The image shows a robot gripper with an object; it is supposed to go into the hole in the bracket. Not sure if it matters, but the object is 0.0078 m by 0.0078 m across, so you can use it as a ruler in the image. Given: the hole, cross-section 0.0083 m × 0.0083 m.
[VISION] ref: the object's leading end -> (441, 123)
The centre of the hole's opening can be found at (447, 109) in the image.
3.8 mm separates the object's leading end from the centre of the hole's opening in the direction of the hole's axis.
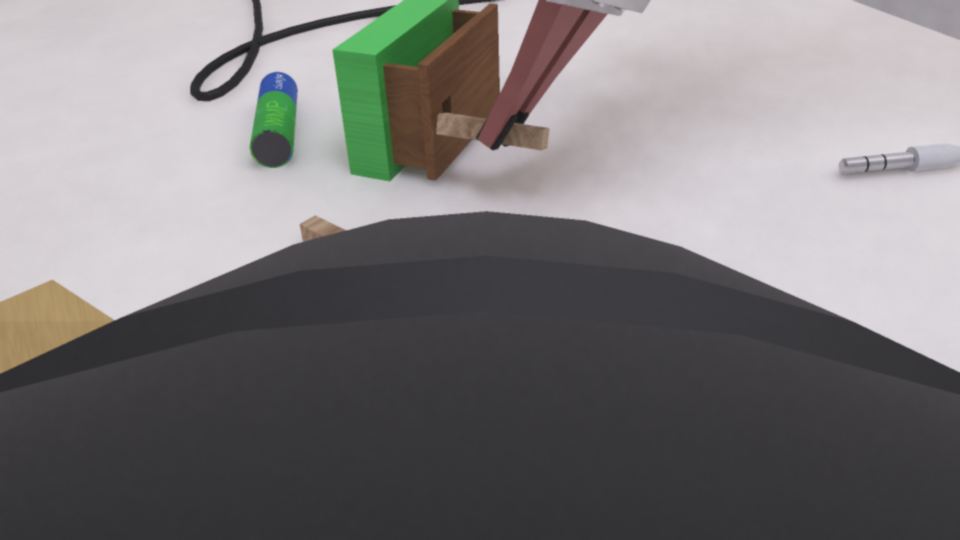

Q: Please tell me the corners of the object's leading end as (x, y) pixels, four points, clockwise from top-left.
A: (437, 113), (446, 112), (444, 132), (436, 134)
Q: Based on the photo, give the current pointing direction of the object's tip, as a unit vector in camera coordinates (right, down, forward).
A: [-0.92, -0.20, 0.33]
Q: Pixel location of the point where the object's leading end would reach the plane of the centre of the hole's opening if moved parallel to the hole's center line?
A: (432, 121)
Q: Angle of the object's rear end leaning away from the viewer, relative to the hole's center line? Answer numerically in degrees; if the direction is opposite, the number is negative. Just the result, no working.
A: 0
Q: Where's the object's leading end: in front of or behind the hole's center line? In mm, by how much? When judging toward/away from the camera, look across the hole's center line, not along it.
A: in front, 12.8 mm
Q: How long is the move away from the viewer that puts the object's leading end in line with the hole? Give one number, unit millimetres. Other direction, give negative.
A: 12.8
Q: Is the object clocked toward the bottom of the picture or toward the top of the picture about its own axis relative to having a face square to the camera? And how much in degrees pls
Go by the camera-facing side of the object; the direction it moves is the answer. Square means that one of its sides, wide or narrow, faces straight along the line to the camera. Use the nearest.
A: down, 8°
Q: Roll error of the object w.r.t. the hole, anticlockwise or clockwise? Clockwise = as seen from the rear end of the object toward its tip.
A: clockwise
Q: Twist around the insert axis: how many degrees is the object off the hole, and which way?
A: 21°, clockwise
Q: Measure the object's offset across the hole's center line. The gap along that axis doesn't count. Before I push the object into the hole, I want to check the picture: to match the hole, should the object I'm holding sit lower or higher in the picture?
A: higher
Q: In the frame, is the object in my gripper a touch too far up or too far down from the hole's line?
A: down
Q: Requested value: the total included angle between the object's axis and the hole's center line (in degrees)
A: 0°
